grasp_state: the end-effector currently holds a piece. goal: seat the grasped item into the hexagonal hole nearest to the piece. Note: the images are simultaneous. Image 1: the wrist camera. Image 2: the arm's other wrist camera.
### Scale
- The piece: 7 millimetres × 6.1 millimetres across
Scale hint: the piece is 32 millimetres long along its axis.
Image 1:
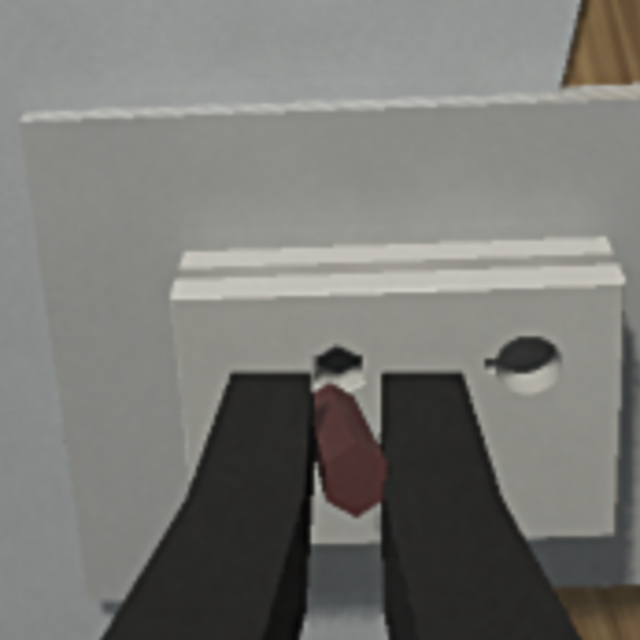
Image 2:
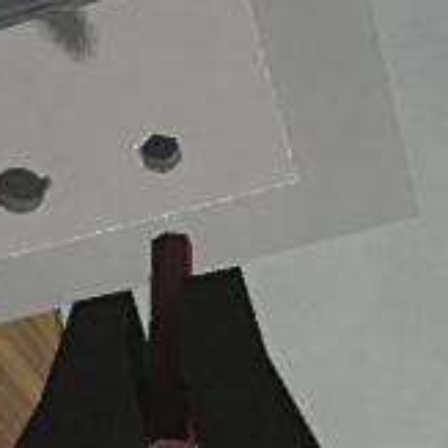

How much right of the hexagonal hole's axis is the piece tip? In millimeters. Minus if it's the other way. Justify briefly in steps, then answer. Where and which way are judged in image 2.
Tip at (172, 242), hexagonal hole at (159, 153)
Gap along the axis ≈ 19.1 mm
Pushed straight in, it lands at (172, 187)
Its miss has a component of 14.1 px right
Scale that way ≈ 5.34 px/mm
Offset = 14.1 / 5.34 = 2.6 mm
=> 2.6
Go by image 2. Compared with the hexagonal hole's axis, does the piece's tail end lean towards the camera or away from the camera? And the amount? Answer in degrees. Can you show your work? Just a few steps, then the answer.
If it were straight, the piece would be seen about 32° from end-on
It's seen about 58° from end-on
Its tail end leans 58 - 32 = 26° away from the camera, so its tip points towards the camera
=> away, 26°
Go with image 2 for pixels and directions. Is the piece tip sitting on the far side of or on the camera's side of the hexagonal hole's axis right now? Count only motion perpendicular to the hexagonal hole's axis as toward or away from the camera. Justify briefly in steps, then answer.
Image 2: tip at (172, 242), hexagonal hole at (159, 153)
Image 1: tip at (329, 410), hexagonal hole at (338, 371)
Let g be the gap along the axis, d the offset away from image 2's camera, and s the offset to the right in image 2
s ≈ 2.6 mm
In image 2 it looks 14.6 mm out along the axis: 0.44 g + 0.9 d - 0.02 s = 14.6
In image 1 it looks 4.8 mm out along the axis: 0.57 g - 0.8 d - 0.2 s = 4.8
Solving: g = 19.1 mm, d = 6.9 mm
=> far side
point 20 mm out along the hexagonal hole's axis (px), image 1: (335, 464)
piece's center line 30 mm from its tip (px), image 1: (353, 474)
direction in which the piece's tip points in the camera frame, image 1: [-0.11, 0.12, 0.99]
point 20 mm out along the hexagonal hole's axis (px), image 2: (156, 207)
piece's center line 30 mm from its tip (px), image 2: (170, 431)
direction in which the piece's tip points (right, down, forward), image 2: [0.00, -0.68, 0.73]
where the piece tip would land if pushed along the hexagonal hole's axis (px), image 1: (333, 326)
